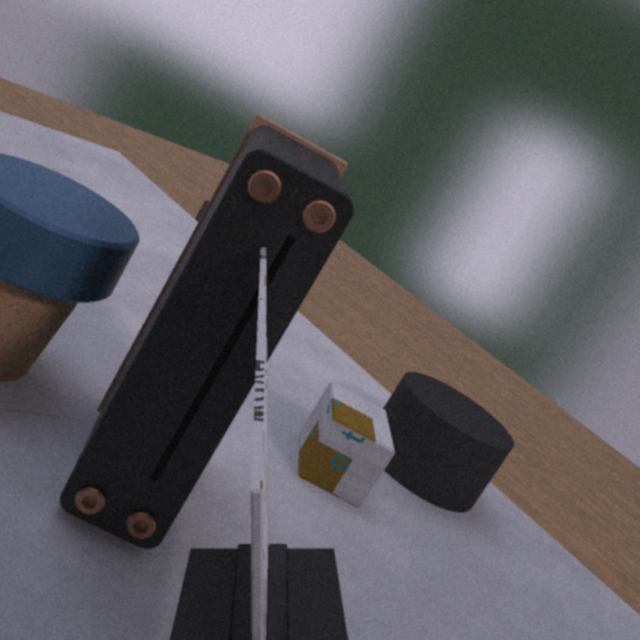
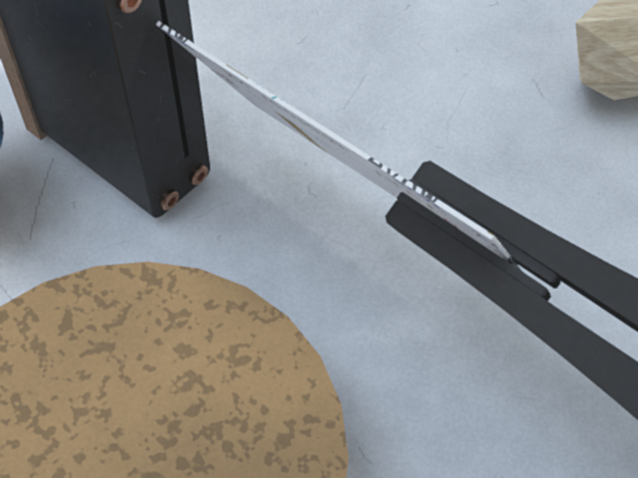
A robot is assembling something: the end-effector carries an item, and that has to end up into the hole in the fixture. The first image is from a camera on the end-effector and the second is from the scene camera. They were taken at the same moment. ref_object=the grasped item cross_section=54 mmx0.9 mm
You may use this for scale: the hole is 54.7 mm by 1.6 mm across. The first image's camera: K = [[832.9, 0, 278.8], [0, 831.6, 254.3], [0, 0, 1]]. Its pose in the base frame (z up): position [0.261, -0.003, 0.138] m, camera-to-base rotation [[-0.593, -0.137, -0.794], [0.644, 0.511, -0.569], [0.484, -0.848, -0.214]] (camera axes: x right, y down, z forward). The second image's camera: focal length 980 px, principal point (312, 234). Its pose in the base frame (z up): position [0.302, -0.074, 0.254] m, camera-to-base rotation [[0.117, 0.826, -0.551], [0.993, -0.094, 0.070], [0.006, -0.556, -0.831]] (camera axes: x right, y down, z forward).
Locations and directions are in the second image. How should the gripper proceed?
Roll the item 29° clockwise, as seen from its back end. Shift the item 8 mm down in the image and 5 mm towards the camera. Then slide it straight in.
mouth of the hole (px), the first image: (219, 363)
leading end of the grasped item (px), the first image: (264, 391)
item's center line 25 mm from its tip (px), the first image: (263, 453)
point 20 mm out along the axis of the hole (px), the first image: (211, 409)
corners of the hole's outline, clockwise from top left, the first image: (286, 238), (294, 242), (158, 478), (150, 475)
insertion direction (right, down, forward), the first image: [0.00, -0.24, 0.97]
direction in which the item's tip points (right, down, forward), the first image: [-0.01, -0.22, 0.98]
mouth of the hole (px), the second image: (175, 84)
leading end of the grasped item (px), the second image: (210, 67)
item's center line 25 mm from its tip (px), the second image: (289, 118)
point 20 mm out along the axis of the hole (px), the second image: (237, 127)
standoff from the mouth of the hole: 2 mm
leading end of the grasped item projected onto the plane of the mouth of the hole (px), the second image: (203, 62)
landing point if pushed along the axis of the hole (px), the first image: (264, 386)
